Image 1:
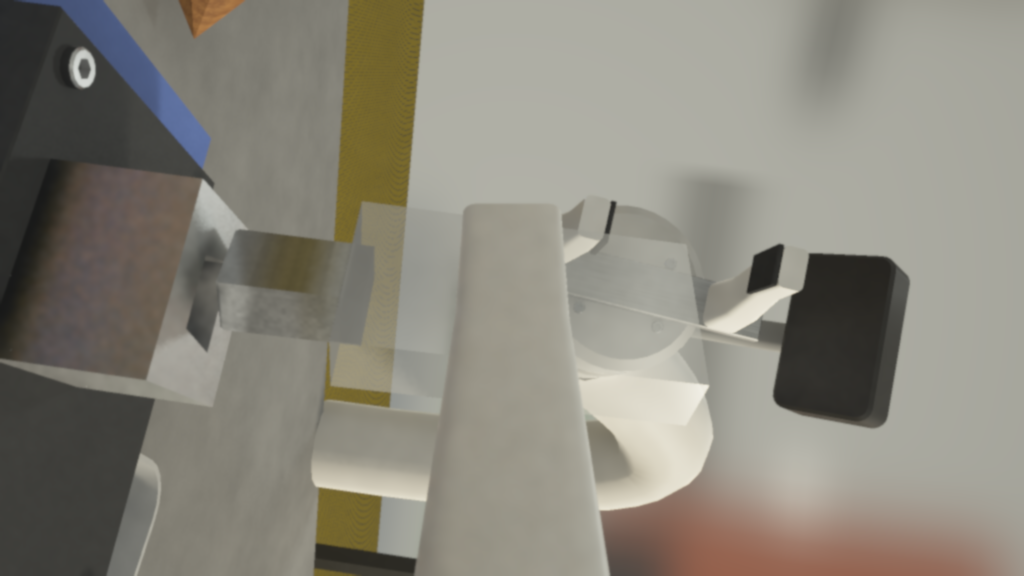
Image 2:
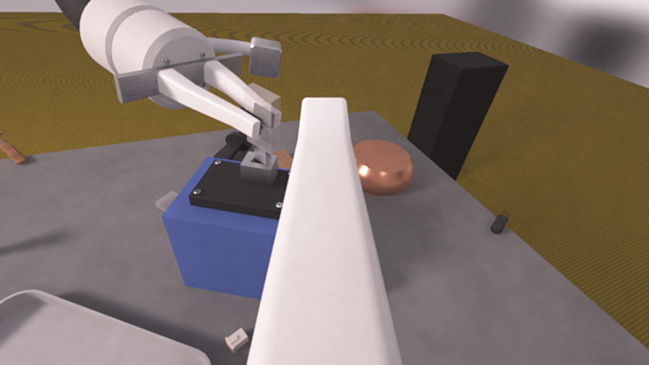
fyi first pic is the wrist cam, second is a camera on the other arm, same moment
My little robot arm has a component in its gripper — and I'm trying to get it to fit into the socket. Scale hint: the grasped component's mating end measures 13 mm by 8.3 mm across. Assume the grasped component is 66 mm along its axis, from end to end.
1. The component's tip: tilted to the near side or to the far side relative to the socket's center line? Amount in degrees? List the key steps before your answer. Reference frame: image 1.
If it were straight, the component would be seen about 68° from end-on
It's seen about 76° from end-on
Its rear end leans 76 - 68 = 8° to the far side, so its tip points to the near side
Answer: near side, 8°
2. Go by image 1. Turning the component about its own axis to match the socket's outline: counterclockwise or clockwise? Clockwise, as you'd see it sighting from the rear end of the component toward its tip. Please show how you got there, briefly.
Across its tip, its midline runs from [217, 307] to [240, 244]
Matched to the socket, that would run from [220, 316] to [237, 234]
So it's rolled about 26° clockwise
Answer: counterclockwise
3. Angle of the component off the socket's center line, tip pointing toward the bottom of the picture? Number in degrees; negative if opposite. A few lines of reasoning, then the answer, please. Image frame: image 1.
Tip at [229, 274]
50 mm back along its center line: [581, 318]
If it were straight, that would be at [585, 324]
The difference has a component of 7.0 px toward the top of the picture
At about 7.11 px/mm, that's 7.0 / 7.11 = 1.0 mm
Its rear end leans asin(1.0 / 50) = 1° that way, so its tip points toward the bottom of the picture
Answer: +1
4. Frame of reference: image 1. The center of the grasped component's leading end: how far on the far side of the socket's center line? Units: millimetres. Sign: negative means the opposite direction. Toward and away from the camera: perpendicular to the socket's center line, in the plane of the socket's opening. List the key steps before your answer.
Image 1: tip at [229, 274], socket at [208, 299]
Image 2: tip at [263, 159], socket at [259, 160]
Let g be the gap along the axis, d the offset away from image 1's camera, and s the offset downward in image 1
s ≈ -3.8 mm
In image 1 it looks 2.2 mm out along the axis: 0.92 g + 0.39 d + 0.01 s = 2.2
In image 2 it looks 0.8 mm out along the axis: 0.81 g - 0.58 d + 0.05 s = 0.8
Solving: g = 2.0 mm, d = 1.1 mm
Answer: +1.1
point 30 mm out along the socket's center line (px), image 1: [422, 330]
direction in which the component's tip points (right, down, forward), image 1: [-0.99, -0.12, -0.09]
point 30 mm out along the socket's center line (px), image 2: [257, 130]
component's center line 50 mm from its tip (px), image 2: [262, 110]
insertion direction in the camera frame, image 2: [-0.09, 0.77, 0.63]
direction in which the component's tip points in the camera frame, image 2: [-0.12, 0.67, 0.73]
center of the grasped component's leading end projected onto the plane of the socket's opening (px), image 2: [263, 161]
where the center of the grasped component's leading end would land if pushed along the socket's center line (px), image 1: [215, 273]
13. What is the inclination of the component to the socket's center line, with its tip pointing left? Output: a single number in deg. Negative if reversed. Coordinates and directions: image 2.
+1
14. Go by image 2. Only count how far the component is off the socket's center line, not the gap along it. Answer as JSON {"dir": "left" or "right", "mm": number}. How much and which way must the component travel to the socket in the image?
{"dir": "left", "mm": 3.7}
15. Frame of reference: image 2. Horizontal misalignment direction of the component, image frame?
right
